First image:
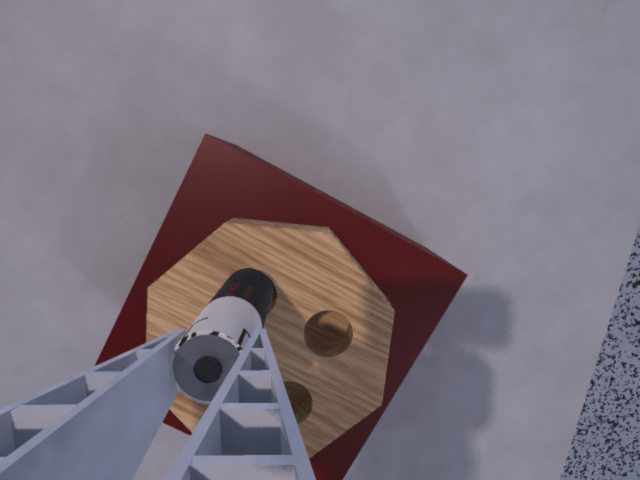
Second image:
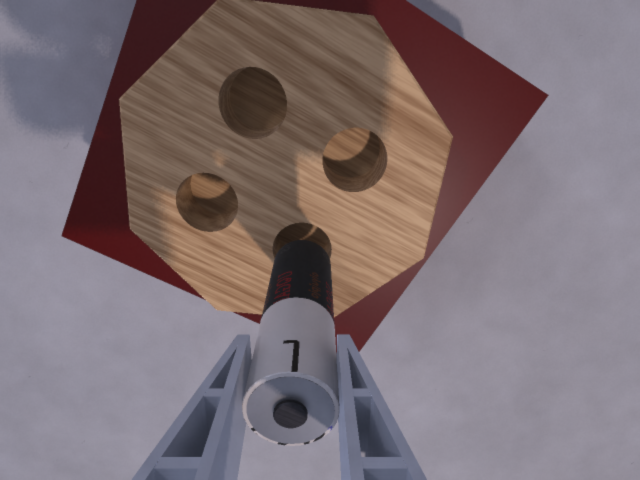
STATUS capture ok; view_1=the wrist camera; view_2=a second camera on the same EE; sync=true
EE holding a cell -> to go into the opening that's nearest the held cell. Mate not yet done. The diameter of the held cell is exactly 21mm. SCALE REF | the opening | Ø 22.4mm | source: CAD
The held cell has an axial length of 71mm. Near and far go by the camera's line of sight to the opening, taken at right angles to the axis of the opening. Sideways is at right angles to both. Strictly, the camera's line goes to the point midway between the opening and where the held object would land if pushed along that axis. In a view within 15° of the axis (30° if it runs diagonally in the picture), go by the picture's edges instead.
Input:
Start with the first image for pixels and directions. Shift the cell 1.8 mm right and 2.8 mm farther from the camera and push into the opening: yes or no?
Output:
Yes. It's already straight, so go ahead.
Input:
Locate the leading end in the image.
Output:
(248, 291)
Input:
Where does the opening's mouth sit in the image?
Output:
(251, 295)
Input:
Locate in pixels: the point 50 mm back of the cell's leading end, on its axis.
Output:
(224, 338)
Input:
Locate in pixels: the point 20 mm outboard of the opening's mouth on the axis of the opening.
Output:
(244, 309)
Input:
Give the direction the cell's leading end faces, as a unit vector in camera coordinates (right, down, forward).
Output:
[-0.01, -0.18, 0.98]
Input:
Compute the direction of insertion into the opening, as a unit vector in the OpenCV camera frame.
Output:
[0.00, -0.17, 0.99]
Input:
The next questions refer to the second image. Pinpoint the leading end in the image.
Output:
(302, 265)
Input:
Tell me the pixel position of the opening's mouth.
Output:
(302, 250)
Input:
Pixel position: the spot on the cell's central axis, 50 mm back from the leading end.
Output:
(295, 352)
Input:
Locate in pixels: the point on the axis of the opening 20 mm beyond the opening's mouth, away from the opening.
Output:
(300, 275)
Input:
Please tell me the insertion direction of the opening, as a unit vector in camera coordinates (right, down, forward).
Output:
[0.00, -0.42, 0.91]
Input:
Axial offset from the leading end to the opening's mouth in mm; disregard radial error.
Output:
6.3 mm
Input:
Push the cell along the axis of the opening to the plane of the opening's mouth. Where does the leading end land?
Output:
(302, 258)
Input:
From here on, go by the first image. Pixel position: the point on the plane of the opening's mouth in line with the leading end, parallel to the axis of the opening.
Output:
(251, 287)
